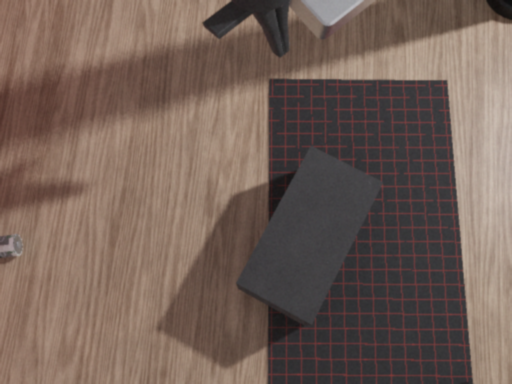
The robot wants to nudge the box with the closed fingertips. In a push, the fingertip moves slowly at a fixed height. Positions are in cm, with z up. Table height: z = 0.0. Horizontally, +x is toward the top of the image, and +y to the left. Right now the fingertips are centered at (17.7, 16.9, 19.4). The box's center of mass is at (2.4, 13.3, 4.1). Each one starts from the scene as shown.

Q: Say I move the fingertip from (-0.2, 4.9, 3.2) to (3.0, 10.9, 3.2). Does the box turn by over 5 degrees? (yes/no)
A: yes

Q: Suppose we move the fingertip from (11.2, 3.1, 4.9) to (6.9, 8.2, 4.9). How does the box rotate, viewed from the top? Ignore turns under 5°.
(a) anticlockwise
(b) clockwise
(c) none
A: c

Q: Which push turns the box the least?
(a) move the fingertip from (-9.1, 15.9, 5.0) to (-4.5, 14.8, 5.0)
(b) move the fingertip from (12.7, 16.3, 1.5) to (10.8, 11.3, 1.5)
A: (a)
